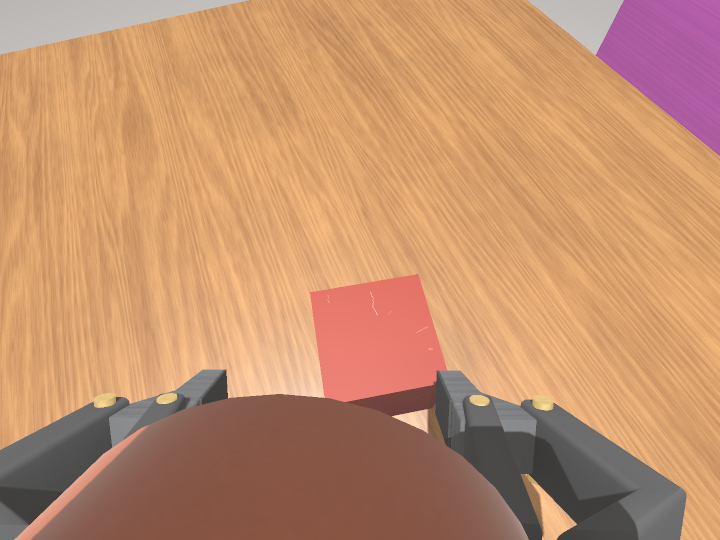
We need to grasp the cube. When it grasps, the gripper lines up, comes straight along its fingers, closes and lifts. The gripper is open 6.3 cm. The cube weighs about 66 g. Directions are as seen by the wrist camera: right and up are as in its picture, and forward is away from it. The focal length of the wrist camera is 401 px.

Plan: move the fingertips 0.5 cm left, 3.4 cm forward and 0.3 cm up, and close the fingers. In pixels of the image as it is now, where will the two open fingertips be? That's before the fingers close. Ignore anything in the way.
(243, 355) and (406, 356)

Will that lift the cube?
No.

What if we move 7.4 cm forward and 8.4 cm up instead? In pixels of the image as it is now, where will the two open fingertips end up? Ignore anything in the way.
(277, 173) and (407, 172)

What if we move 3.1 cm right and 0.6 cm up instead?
(330, 372) and (539, 373)

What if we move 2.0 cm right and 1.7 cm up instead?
(295, 334) and (503, 335)
